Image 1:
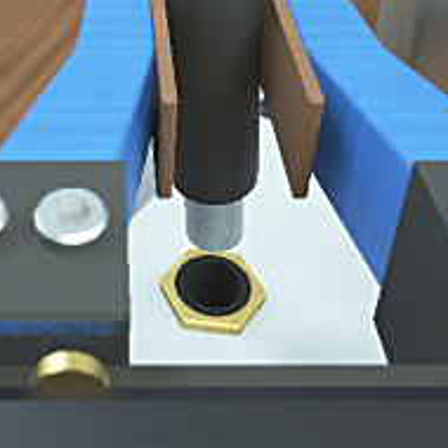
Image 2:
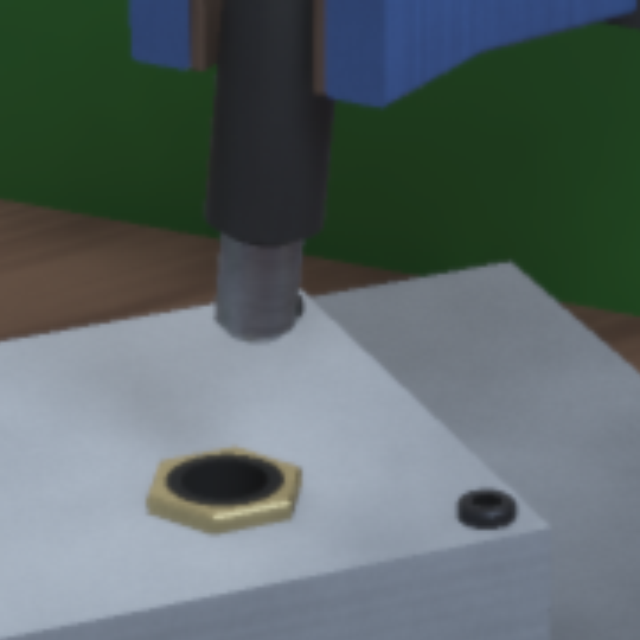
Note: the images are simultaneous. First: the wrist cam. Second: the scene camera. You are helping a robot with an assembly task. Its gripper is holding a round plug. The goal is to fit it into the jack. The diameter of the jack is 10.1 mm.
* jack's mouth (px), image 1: x=212, y=284
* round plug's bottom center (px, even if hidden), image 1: x=214, y=235
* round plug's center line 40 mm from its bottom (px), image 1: x=211, y=31
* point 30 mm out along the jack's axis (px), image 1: x=226, y=155
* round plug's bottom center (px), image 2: x=254, y=330
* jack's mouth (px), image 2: x=224, y=480
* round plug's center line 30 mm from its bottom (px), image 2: x=275, y=87
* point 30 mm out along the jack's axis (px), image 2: x=221, y=238
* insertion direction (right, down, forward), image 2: [-0.01, 0.94, 0.35]
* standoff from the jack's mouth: 17.1 mm
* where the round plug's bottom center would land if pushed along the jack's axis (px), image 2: x=255, y=467
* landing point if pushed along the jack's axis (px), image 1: x=207, y=306
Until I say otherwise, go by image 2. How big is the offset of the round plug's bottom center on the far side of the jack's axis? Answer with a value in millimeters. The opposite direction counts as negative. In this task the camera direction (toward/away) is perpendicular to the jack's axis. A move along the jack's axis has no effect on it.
+3.3
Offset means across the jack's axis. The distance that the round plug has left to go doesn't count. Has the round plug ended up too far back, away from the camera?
Yes
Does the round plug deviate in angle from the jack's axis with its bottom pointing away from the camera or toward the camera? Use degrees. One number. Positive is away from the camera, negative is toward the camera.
+1.0
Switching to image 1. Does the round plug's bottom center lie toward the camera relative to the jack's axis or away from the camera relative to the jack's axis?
toward
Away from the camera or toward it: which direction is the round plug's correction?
Away from the camera.
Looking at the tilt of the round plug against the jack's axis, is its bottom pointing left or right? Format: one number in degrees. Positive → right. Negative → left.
+4.6
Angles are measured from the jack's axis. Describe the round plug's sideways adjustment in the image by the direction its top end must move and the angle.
Right, 4.6°
